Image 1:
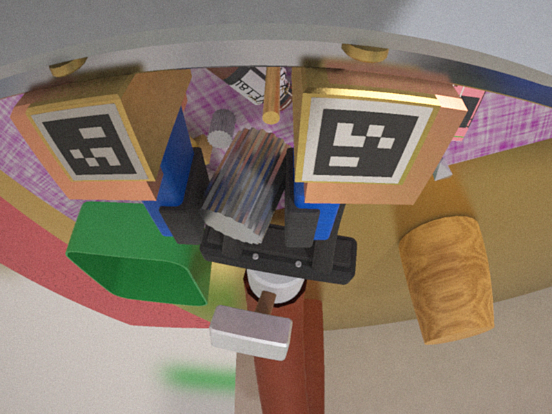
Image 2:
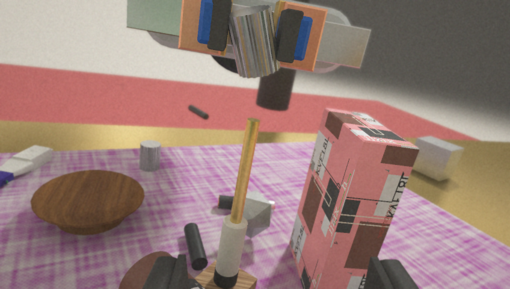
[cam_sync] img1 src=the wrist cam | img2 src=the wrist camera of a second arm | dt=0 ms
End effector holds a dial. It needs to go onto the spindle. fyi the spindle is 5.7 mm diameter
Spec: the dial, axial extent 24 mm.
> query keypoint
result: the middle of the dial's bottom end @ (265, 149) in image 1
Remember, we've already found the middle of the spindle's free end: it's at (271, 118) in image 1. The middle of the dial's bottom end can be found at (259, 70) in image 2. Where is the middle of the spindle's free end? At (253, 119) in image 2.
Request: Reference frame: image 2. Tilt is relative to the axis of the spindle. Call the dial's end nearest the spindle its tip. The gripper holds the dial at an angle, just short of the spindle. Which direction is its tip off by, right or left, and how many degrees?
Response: Right, 20 degrees

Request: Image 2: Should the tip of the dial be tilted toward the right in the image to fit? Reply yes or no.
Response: no

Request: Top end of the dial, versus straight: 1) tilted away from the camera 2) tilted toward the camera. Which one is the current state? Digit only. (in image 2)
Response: 2

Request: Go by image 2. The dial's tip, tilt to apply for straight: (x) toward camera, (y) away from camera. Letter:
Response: x

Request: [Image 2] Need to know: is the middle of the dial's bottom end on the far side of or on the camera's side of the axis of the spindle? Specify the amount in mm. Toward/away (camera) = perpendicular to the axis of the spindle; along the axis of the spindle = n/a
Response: far side, 5.8 mm

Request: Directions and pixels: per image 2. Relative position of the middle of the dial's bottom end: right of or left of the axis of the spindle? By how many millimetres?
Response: left, 1.4 mm

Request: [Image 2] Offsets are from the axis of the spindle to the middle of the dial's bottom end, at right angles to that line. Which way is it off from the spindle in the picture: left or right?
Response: Left
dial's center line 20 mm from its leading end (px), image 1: (233, 214)
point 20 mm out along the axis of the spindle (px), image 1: (269, 163)
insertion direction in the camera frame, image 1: [0.00, -0.83, 0.56]
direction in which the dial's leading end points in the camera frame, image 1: [0.36, -0.85, 0.37]
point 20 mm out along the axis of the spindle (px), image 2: (262, 72)
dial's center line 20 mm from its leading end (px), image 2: (250, 20)
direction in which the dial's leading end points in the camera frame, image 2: [0.19, 0.83, 0.53]
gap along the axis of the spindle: 20.2 mm
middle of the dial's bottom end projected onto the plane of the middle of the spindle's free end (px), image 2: (251, 115)
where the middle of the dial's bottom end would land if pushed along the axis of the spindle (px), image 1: (268, 103)

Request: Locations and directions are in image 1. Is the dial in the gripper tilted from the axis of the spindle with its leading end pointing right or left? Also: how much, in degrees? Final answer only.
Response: right, 20°
